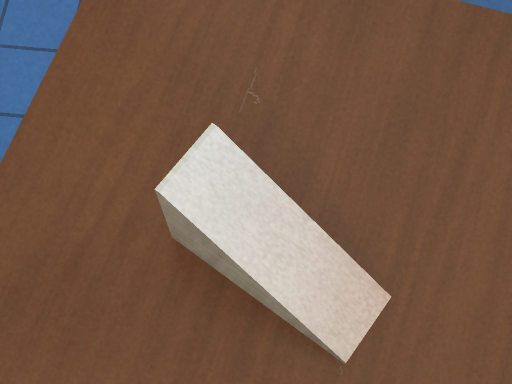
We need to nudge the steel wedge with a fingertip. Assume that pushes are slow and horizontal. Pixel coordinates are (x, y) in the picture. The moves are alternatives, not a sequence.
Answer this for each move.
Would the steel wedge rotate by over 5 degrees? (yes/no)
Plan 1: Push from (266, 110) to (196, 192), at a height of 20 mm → yes
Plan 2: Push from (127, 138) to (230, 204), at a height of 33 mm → no
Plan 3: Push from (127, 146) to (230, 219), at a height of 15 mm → no
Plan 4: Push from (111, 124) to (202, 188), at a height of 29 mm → no
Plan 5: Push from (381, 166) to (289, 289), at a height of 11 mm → yes
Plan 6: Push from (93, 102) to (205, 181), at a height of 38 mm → no
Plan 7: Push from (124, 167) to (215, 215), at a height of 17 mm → no
